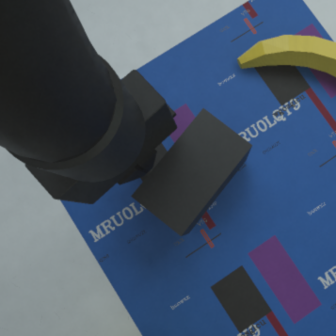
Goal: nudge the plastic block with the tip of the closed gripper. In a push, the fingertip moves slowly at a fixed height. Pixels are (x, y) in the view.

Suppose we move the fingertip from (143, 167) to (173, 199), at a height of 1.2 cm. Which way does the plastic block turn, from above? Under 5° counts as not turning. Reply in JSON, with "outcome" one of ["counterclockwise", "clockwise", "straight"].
{"outcome": "counterclockwise"}
